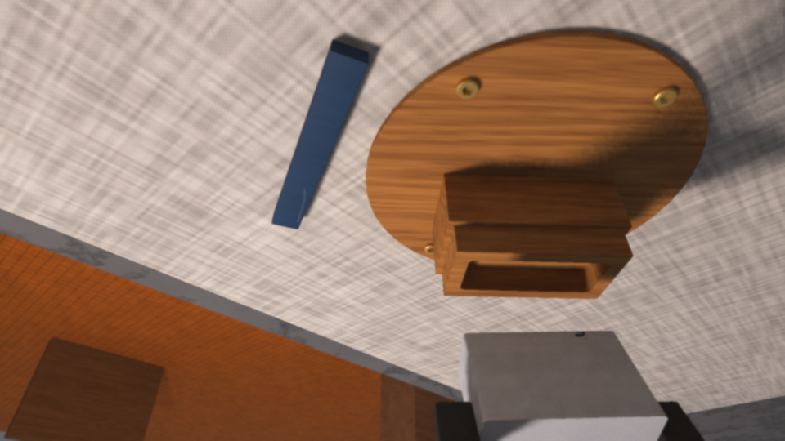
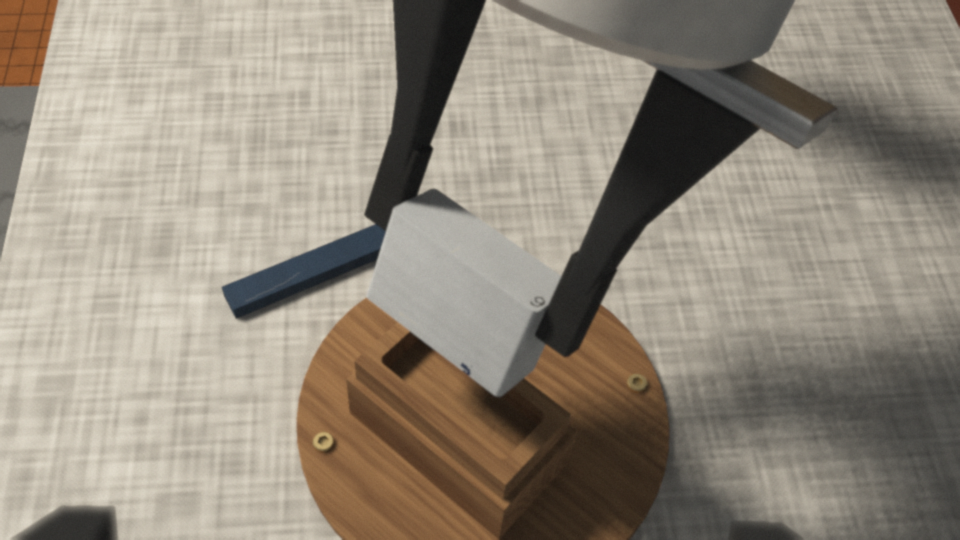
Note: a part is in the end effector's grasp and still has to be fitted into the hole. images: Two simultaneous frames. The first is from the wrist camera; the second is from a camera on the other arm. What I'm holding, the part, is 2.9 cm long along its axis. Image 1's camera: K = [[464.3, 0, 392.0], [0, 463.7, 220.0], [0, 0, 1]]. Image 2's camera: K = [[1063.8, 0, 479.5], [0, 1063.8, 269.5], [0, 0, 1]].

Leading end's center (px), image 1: (534, 352)
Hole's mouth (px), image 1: (532, 277)
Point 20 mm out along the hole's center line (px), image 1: (545, 333)
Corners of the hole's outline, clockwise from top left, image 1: (469, 260), (612, 263), (589, 292), (459, 289)
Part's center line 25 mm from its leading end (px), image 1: (564, 427)
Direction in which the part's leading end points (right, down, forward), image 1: [-0.04, -0.51, 0.86]
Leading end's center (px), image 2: (449, 332)
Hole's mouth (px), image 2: (461, 387)
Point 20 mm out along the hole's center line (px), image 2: (464, 349)
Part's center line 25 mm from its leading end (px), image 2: (478, 258)
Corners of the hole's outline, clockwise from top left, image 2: (378, 360), (423, 318), (547, 415), (503, 461)
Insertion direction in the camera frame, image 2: [-0.05, 0.58, 0.81]
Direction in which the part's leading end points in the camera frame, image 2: [-0.29, 0.75, 0.59]
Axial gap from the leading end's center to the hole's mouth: 25.6 mm
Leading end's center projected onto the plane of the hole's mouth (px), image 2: (447, 381)
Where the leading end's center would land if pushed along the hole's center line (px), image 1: (519, 278)
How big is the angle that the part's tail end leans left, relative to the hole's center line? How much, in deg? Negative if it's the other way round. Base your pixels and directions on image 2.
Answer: -14
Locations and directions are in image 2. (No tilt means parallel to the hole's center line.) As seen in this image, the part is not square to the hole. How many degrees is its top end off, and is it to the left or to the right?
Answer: 14 degrees, to the right
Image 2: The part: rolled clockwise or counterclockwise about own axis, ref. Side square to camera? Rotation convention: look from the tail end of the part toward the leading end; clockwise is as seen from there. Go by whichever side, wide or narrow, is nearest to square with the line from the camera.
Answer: Clockwise
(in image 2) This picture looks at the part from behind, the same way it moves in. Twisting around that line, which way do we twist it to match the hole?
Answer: Clockwise.
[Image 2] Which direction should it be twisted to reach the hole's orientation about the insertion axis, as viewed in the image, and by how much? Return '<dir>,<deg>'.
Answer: clockwise,2
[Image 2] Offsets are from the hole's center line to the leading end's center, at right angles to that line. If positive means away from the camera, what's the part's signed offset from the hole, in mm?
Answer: +1.6 mm
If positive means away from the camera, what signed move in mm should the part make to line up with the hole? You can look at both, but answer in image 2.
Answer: -1.6 mm
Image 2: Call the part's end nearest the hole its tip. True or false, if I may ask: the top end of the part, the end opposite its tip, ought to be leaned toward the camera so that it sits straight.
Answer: True
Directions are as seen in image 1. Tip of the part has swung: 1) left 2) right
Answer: 1
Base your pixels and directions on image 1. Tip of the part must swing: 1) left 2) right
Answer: 2
